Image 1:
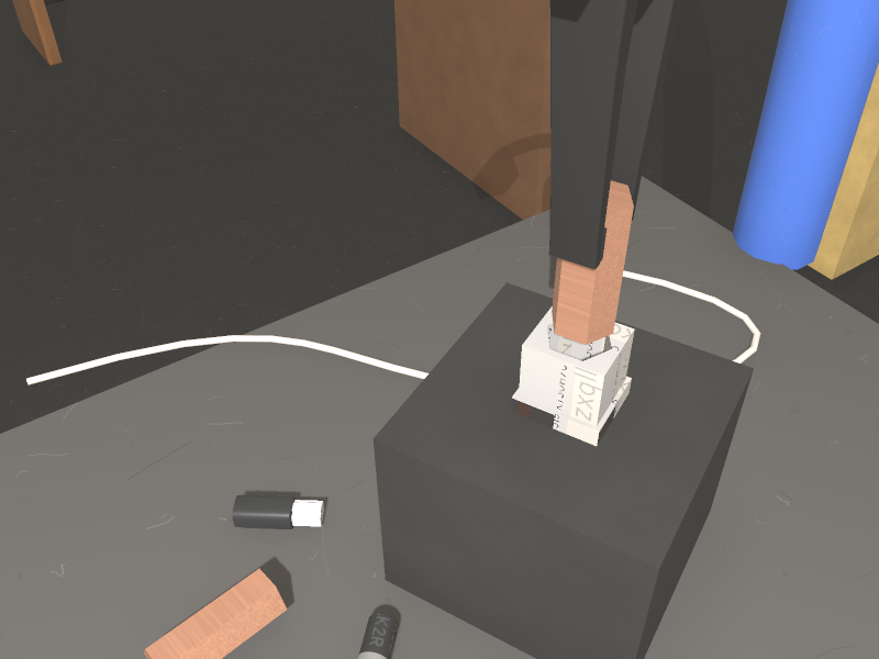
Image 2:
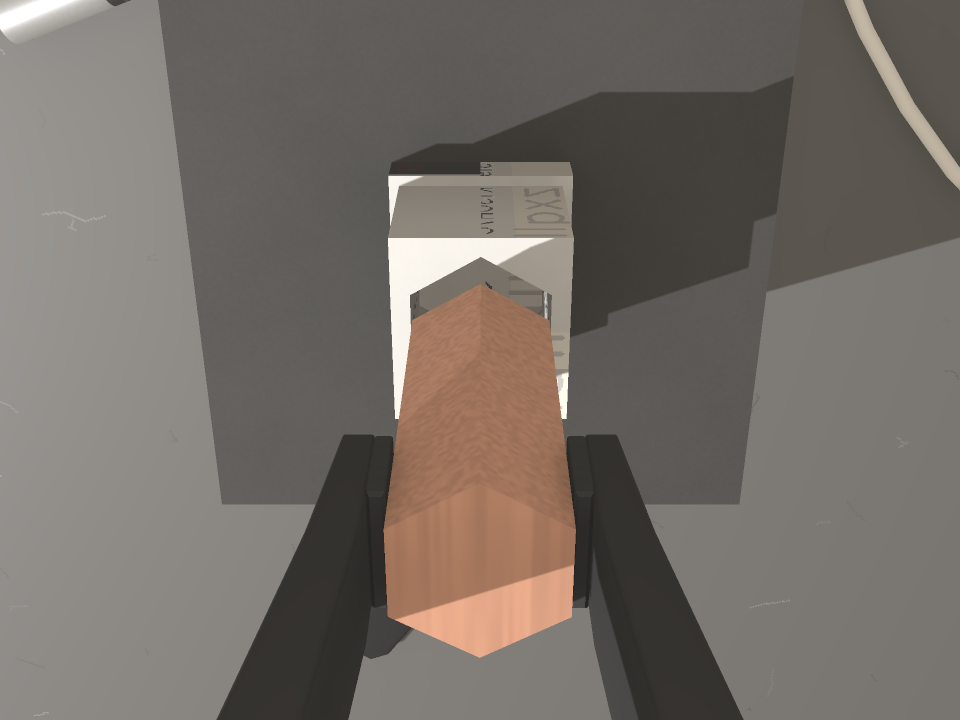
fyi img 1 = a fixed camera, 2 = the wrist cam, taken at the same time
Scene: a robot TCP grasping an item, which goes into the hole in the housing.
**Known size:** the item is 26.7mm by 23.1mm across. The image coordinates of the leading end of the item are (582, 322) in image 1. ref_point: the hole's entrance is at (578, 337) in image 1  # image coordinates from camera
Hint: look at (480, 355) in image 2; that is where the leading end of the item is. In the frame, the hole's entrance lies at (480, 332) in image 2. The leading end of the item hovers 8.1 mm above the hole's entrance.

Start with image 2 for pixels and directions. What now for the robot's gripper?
It's lined up and straight, so push it straight in.
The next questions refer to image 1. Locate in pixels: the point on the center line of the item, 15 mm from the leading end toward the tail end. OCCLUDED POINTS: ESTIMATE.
(585, 293)
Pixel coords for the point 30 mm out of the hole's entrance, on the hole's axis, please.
(586, 278)
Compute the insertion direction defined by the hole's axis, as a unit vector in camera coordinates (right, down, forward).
[0.01, 0.75, 0.66]
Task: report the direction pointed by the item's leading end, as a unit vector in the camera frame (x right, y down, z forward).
[0.01, 0.75, 0.66]
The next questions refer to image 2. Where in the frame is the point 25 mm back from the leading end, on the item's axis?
(480, 429)
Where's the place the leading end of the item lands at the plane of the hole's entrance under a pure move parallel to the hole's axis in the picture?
(480, 335)
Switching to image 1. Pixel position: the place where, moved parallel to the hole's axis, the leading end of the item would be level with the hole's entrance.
(580, 337)
